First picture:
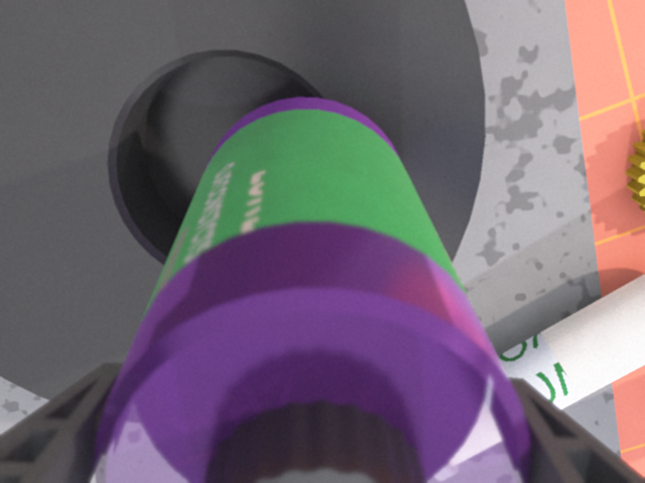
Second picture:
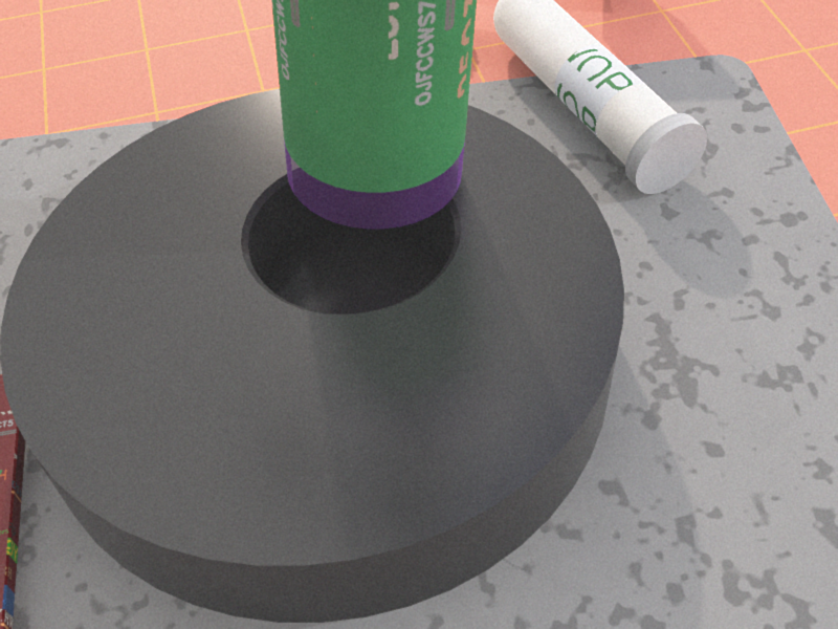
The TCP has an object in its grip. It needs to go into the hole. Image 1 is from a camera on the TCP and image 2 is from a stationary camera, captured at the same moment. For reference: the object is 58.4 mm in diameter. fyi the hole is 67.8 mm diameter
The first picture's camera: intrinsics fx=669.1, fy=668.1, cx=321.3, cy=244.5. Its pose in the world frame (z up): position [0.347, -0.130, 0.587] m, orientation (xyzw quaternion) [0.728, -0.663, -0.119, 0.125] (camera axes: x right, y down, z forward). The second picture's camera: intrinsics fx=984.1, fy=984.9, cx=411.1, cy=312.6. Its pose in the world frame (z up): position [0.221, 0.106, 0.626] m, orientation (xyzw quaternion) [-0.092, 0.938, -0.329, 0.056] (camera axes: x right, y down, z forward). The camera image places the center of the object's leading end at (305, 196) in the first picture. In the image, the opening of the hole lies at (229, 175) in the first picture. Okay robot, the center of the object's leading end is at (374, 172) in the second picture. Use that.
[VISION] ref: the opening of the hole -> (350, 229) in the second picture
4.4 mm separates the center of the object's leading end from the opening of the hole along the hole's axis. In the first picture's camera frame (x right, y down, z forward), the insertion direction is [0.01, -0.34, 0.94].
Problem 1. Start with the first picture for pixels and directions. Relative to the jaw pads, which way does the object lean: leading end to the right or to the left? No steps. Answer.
left
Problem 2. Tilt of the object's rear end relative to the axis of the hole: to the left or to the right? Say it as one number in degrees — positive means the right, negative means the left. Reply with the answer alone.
+3.5
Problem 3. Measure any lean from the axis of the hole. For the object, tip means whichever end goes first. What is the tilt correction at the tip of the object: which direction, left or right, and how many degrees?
Right, 3.5°
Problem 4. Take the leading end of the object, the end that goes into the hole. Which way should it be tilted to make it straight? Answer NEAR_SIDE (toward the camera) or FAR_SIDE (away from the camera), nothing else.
FAR_SIDE
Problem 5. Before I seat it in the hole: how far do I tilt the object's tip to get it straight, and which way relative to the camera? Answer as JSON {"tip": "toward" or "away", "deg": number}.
{"tip": "away", "deg": 2.8}
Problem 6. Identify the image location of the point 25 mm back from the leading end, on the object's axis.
(306, 228)
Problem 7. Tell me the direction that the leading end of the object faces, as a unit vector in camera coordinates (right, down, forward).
[-0.03, -0.40, 0.92]
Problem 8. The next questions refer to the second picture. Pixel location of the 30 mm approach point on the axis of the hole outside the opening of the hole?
(341, 160)
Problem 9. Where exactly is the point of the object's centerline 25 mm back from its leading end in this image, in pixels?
(374, 112)
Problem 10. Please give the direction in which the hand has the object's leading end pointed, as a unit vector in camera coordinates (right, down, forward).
[-0.03, 0.65, 0.76]
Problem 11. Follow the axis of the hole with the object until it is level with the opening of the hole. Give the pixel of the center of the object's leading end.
(375, 182)
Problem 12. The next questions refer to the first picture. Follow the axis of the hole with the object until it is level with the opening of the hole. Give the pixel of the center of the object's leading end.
(305, 192)
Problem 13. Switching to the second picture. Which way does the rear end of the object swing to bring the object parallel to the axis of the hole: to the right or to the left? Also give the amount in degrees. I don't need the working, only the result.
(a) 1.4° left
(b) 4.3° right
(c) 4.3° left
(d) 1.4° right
c
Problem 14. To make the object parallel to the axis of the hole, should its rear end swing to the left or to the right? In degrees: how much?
left, 4.3°
